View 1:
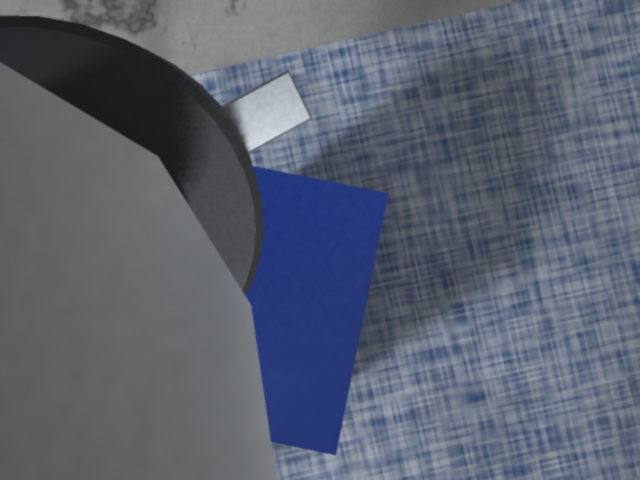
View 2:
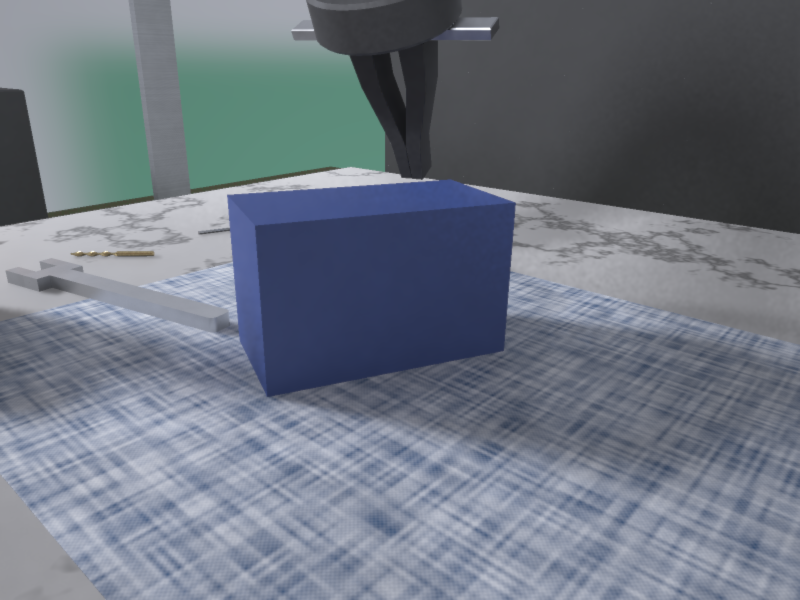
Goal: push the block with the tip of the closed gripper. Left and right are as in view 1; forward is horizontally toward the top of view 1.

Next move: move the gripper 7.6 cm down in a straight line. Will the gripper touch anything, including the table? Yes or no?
Yes
